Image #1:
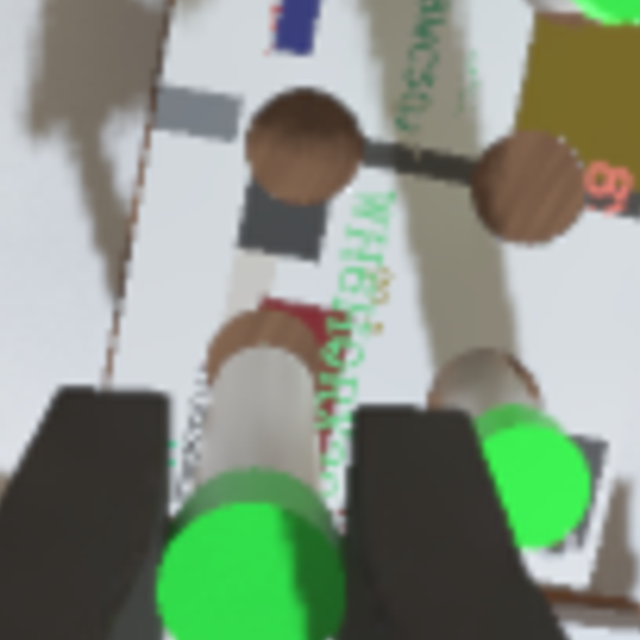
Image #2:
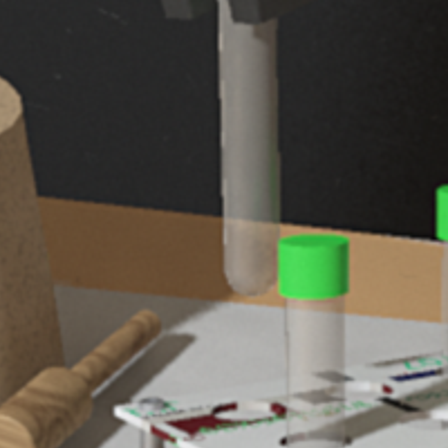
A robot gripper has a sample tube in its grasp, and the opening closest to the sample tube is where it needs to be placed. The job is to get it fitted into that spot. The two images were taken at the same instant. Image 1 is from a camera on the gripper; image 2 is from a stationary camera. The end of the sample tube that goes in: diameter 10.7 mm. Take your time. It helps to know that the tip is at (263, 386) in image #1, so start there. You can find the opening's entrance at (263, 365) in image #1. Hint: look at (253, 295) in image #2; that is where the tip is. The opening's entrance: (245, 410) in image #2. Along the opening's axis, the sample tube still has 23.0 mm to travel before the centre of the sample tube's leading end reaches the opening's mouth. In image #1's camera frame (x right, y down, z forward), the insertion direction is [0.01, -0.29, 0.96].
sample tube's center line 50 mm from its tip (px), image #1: (256, 517)
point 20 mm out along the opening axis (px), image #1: (261, 401)
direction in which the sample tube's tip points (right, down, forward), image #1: [0.01, -0.29, 0.96]
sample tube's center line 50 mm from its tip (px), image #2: (248, 34)
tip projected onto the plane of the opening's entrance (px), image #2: (255, 408)
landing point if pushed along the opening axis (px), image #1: (266, 347)

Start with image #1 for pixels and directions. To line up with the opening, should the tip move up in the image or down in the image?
down

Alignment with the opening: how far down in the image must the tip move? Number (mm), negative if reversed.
2
